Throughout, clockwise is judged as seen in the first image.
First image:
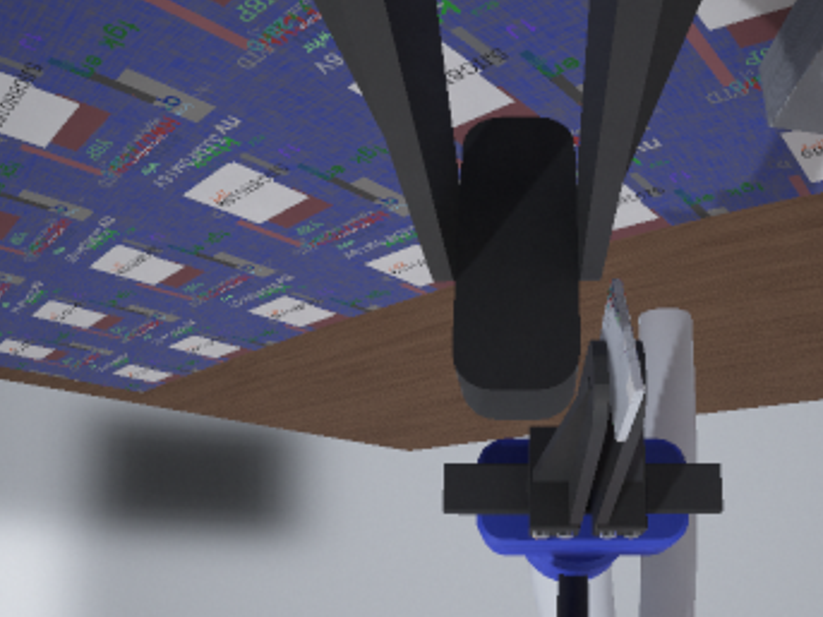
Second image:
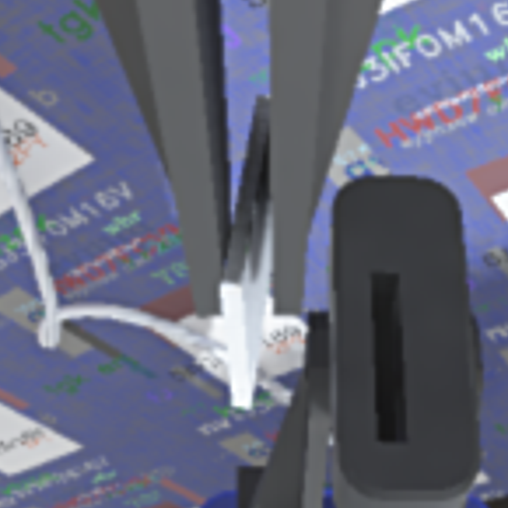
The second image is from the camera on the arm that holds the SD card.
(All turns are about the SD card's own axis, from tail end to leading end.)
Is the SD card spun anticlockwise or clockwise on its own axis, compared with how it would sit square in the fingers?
Anticlockwise
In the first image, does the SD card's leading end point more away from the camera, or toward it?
Toward
